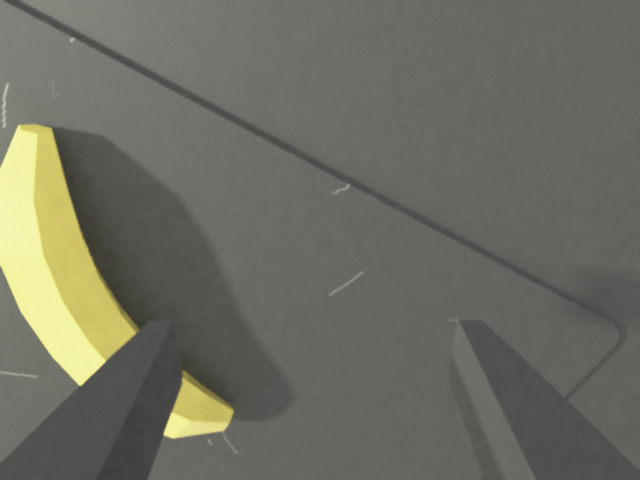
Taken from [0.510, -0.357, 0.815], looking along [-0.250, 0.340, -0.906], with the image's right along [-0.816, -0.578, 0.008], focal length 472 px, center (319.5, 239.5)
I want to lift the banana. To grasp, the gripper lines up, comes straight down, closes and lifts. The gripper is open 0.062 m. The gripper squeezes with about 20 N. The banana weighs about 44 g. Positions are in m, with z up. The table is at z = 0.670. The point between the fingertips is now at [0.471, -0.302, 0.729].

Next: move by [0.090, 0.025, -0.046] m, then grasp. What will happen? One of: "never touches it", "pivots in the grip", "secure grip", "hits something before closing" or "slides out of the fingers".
slides out of the fingers

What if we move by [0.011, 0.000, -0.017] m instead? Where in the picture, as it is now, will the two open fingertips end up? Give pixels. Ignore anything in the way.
[157, 286] and [401, 286]

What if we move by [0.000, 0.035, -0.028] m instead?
[148, 368] and [351, 368]

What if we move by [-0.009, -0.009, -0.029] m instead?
[247, 278] and [468, 278]

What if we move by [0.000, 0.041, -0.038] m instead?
[149, 359] and [337, 358]
